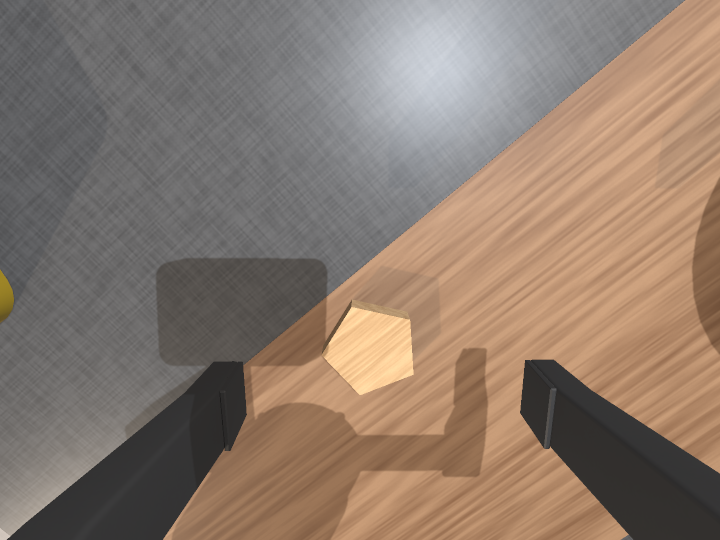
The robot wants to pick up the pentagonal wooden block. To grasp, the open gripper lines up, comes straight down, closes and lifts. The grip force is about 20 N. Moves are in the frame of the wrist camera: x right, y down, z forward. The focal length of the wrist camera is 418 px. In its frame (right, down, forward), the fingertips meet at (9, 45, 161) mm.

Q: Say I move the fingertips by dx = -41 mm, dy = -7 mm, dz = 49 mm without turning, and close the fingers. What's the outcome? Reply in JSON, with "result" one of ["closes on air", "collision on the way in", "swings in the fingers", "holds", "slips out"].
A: {"result": "collision on the way in"}

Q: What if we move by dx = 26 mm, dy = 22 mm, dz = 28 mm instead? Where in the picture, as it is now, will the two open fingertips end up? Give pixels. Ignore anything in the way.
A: (320, 420) and (555, 418)

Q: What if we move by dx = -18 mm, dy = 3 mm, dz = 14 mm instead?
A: (209, 386) and (465, 384)

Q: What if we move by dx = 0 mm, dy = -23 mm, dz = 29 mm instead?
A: (263, 319) and (497, 318)

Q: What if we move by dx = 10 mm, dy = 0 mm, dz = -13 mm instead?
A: (262, 398) and (563, 396)

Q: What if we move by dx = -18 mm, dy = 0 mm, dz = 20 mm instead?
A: (215, 375) and (462, 373)

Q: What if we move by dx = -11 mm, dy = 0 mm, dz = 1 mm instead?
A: (217, 387) and (493, 386)

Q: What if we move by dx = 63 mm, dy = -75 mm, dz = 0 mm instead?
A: (407, 192) and (684, 191)
